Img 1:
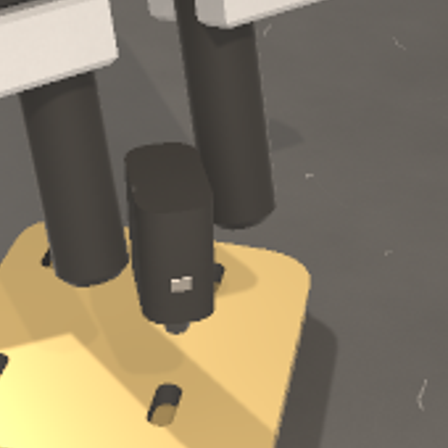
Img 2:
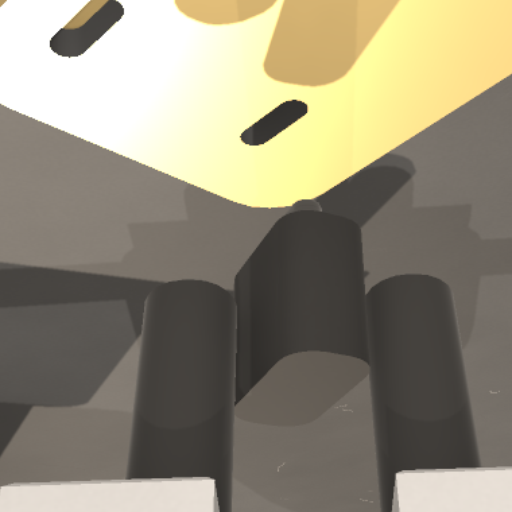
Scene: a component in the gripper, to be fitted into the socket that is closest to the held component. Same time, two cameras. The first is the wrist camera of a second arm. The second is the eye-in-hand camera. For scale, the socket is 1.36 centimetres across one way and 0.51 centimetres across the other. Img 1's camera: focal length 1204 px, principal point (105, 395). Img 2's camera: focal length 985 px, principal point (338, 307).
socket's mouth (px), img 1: (164, 404)
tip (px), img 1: (173, 315)
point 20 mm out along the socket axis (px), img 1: (171, 316)
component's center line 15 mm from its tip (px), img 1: (170, 243)
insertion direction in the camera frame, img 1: [-0.03, 0.79, 0.61]
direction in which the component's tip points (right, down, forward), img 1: [0.07, 0.79, 0.61]
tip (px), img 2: (294, 221)
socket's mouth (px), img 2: (273, 123)
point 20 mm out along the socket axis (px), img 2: (287, 230)
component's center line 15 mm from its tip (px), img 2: (296, 309)
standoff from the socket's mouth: 19 mm
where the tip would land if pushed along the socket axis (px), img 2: (281, 118)
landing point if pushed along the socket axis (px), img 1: (166, 399)
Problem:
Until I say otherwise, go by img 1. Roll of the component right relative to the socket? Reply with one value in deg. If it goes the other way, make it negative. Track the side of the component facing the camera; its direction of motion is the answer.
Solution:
20.2
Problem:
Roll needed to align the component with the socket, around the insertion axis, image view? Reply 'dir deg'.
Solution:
cw 20.2
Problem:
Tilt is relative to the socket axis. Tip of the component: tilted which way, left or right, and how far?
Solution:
5.9° to the right
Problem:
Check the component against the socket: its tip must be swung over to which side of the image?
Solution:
Left
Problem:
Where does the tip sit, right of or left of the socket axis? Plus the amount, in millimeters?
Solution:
0 mm
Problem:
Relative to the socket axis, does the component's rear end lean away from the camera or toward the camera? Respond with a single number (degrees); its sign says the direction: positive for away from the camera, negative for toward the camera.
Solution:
-0.7
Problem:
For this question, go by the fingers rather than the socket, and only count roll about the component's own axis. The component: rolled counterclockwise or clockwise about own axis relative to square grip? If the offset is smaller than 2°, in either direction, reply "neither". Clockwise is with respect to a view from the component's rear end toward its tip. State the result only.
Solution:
clockwise
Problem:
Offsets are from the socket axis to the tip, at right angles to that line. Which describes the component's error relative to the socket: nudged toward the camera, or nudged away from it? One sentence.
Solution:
It's nudged away from the camera.
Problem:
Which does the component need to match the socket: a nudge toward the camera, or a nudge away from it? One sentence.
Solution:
It needs a nudge toward the camera.
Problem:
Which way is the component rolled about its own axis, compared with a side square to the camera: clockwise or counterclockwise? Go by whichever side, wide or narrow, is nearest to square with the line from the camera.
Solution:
counterclockwise
